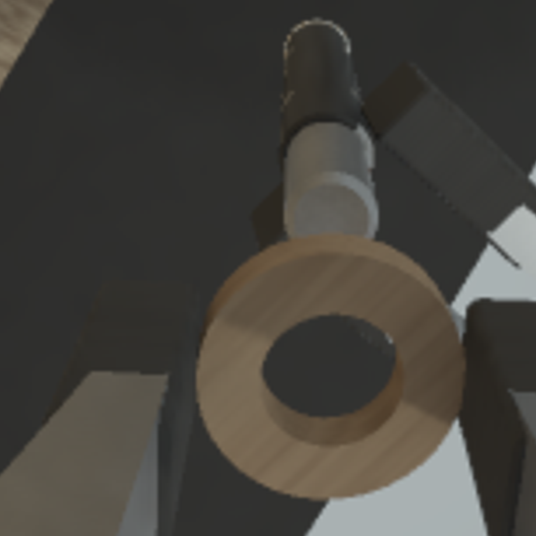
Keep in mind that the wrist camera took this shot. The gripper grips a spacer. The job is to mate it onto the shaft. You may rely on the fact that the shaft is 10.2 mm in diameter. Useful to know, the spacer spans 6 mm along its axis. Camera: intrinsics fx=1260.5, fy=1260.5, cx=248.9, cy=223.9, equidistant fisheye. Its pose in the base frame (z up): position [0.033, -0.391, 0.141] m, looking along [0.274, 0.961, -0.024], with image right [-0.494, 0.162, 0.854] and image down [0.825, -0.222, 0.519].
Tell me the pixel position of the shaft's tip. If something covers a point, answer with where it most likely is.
(331, 220)
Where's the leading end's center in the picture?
(327, 355)
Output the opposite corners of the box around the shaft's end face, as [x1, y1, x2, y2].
[293, 183, 369, 255]
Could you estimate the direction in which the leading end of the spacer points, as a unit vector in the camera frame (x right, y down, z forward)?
[-0.01, -0.30, 0.95]
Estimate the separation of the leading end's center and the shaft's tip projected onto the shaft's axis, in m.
0.0152
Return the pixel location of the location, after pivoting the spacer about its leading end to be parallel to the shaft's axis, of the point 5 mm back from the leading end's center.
(328, 376)
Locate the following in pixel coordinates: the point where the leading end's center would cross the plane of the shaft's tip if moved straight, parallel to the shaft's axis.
(324, 300)
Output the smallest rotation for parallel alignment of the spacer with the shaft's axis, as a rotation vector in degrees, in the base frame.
[3, 0, 1]
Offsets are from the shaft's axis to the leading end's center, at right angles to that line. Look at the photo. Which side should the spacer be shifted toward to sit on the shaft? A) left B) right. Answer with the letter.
B
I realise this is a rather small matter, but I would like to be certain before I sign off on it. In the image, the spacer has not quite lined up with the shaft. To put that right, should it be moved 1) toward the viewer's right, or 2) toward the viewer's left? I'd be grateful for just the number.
1
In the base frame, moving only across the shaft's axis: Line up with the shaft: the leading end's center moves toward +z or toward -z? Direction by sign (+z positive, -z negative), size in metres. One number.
-0.0040
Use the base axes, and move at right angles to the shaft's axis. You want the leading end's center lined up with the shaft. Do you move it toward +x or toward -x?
-x
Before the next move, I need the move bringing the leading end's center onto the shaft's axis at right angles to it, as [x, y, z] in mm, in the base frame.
[-8.3, -0.6, -4.0]
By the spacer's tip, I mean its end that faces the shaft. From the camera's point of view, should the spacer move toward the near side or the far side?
Toward the near side.
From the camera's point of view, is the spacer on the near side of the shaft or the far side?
The far side.
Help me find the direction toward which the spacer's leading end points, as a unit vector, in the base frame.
[0.02, 0.98, -0.19]
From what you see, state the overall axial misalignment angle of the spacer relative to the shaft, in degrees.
3
